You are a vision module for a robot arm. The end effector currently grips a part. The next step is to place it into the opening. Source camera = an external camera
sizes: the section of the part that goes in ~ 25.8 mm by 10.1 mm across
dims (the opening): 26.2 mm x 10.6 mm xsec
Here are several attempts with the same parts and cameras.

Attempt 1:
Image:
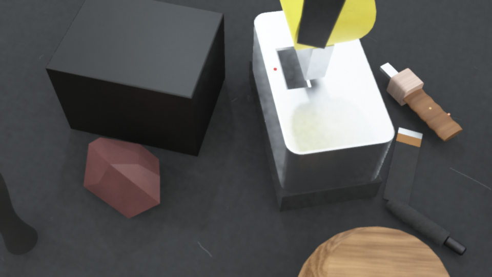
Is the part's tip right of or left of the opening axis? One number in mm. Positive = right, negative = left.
7.0
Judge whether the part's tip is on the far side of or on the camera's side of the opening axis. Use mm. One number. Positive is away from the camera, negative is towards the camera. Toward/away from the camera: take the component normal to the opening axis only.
2.4
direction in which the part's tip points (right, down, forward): [-0.04, 0.41, 0.91]

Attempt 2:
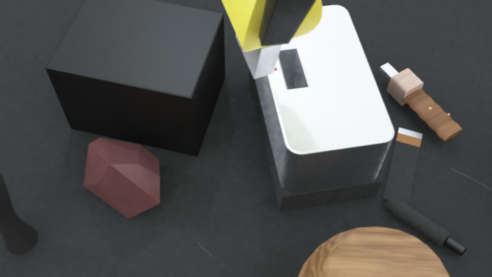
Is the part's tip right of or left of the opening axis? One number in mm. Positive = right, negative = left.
-19.9
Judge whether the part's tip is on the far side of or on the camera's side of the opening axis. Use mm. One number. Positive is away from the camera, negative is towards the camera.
-2.2
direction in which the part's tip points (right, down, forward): [-0.11, 0.38, 0.92]

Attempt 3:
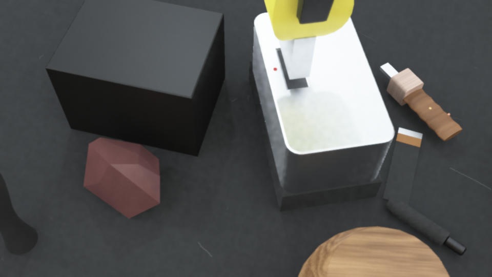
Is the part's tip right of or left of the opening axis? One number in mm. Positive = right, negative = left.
0.0
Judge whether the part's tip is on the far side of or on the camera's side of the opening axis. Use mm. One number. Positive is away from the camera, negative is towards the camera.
0.0
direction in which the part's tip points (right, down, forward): [-0.02, 0.55, 0.84]
